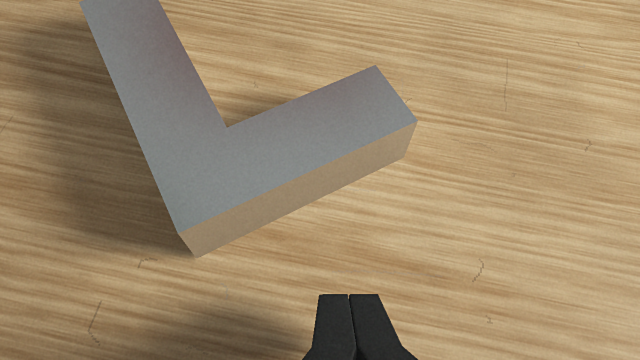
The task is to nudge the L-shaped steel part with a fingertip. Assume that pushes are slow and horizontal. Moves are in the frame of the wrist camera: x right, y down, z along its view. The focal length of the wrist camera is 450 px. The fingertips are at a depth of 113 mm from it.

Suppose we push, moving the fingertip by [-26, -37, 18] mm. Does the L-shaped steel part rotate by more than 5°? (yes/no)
no
